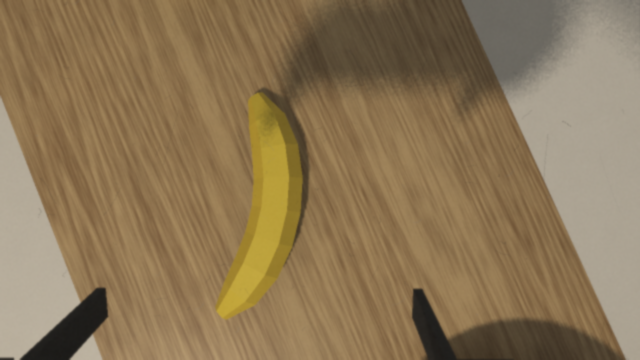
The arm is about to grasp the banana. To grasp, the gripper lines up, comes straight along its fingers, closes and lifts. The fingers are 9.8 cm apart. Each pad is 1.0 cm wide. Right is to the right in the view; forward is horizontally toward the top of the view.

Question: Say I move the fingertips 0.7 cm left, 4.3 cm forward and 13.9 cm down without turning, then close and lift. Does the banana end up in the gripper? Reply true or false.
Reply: true

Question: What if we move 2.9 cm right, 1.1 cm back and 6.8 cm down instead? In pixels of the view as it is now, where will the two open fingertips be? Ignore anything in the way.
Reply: (232, 300) and (448, 301)

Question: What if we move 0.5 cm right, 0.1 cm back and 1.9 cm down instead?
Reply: (142, 297) and (415, 297)

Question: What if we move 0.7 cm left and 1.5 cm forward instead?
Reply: (87, 255) and (389, 256)

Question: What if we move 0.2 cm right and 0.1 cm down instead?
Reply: (115, 301) and (417, 302)

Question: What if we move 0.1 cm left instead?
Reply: (104, 301) and (408, 302)

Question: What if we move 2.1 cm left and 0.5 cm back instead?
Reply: (42, 318) and (346, 319)

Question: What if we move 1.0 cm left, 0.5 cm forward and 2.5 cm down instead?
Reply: (109, 277) and (372, 277)
